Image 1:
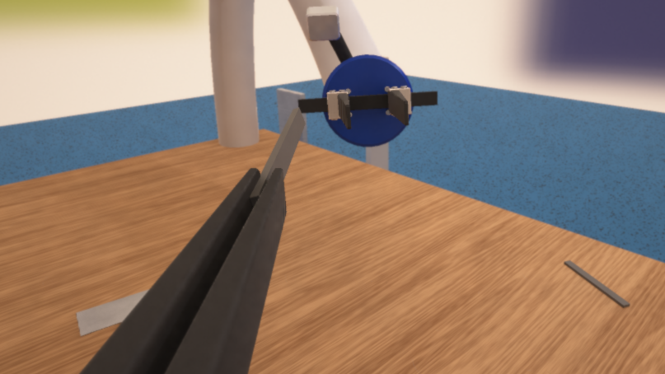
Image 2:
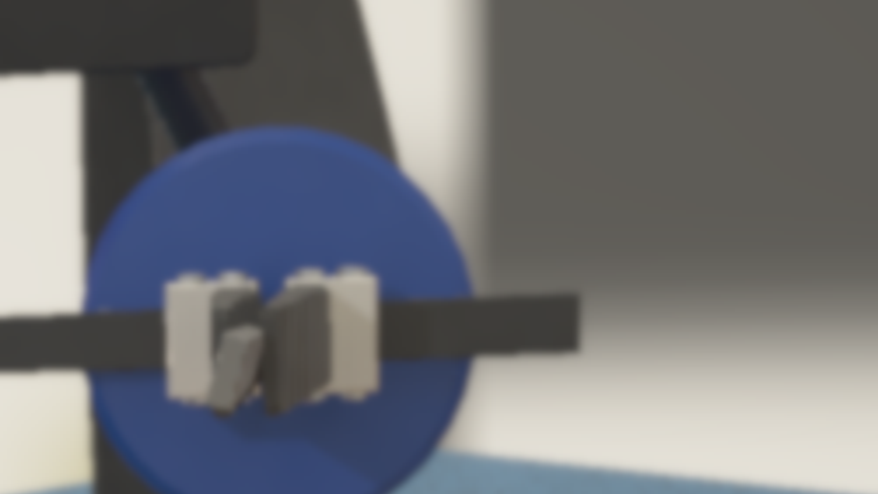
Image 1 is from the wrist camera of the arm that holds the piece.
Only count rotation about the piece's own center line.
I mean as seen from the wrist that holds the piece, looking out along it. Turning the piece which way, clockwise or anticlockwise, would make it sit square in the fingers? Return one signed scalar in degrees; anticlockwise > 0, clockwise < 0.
-17

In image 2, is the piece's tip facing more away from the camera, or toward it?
Toward

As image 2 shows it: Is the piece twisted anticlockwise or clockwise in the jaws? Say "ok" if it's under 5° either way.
Clockwise

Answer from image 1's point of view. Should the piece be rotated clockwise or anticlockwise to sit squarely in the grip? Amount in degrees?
Clockwise, 17°
